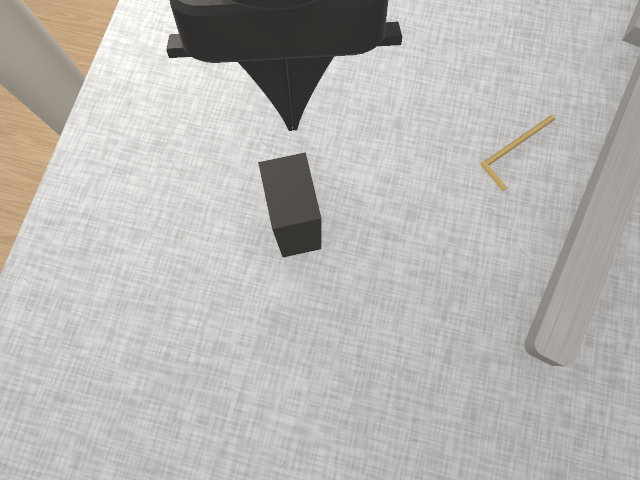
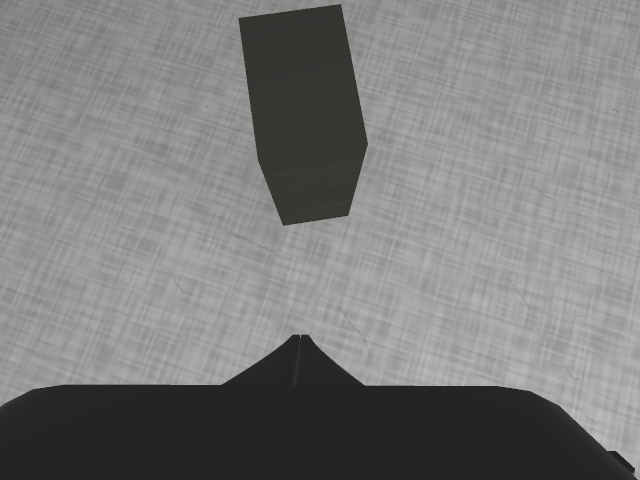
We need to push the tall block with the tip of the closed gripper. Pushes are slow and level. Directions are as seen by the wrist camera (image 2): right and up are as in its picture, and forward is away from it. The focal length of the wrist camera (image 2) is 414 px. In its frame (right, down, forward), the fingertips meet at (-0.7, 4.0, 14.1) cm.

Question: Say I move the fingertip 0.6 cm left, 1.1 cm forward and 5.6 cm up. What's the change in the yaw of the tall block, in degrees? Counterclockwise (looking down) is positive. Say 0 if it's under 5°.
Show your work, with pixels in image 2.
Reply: The push goes from (300, 358) to (285, 196).
In image 2, it goes mostly up.
The center of mass is at (305, 139). Projected to the push's height, it's at (307, 165).
The push's line passes left of the center of mass.
Pushing up, left of the center of mass, turns it clockwise.
Answer: -20

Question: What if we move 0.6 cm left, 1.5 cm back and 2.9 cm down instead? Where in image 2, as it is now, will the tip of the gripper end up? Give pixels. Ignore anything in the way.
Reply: (280, 466)
